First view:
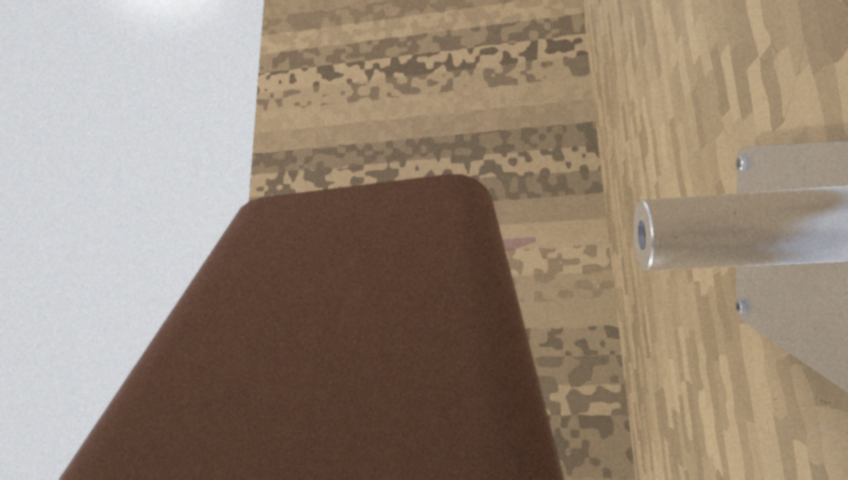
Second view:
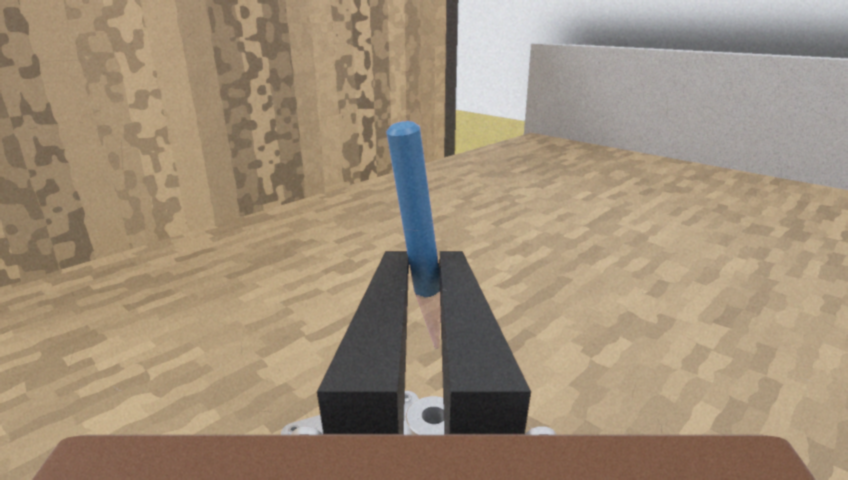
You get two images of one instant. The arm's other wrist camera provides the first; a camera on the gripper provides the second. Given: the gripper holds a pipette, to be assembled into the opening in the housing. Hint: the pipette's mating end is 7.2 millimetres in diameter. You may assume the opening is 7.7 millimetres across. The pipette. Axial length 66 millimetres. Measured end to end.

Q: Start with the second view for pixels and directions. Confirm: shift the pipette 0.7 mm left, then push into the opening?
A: No. Tilt the pipette's tail end 7 degrees right and 6 degrees farther from the camera, pivoting on its leading end. Then make that move, and push it straight in.
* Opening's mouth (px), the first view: (641, 235)
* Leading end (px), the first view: (534, 239)
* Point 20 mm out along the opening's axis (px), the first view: (557, 240)
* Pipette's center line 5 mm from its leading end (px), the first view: (515, 243)
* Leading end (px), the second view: (436, 347)
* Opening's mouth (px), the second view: (433, 415)
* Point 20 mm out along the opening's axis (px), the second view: (434, 362)
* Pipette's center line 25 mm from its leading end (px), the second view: (425, 276)
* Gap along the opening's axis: 25.6 mm
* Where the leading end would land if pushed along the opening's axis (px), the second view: (436, 415)
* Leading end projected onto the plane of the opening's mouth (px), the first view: (642, 232)
